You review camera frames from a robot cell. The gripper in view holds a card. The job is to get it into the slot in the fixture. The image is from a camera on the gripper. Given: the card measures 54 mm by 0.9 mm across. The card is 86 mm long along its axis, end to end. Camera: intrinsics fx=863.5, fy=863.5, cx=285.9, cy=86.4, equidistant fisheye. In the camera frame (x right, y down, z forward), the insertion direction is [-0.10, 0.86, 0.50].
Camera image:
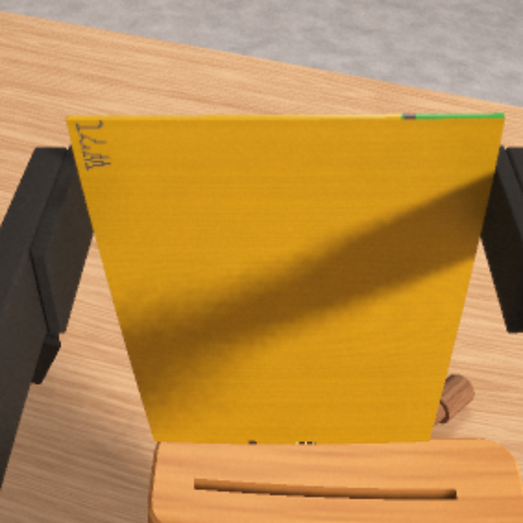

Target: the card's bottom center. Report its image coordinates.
(291, 442)
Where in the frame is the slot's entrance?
(327, 492)
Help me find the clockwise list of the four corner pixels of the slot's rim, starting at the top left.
(194, 478), (455, 489), (457, 500), (193, 489)
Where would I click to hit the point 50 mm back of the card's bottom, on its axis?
(288, 294)
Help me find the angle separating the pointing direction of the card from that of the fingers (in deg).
79°
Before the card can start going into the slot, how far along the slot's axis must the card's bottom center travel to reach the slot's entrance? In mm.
16.5 mm
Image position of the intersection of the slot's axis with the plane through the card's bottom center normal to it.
(339, 447)
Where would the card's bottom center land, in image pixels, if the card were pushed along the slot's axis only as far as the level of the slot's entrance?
(283, 488)
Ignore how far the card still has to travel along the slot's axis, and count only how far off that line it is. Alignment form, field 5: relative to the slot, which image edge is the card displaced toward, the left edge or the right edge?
Left edge
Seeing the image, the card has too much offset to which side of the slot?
The left
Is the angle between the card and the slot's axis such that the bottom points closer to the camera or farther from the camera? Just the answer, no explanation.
farther
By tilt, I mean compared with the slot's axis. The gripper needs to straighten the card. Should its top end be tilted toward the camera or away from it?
away
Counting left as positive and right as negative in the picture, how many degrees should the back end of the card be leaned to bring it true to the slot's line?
-5°
